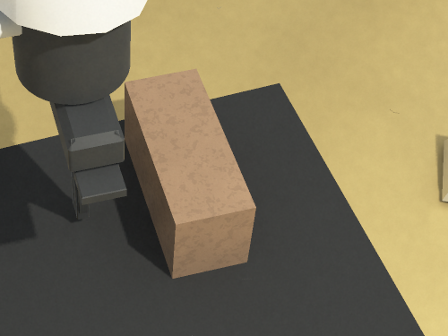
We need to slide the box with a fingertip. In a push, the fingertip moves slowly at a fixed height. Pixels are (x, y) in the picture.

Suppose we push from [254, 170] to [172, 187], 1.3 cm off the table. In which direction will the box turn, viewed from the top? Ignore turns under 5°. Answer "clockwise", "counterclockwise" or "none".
none
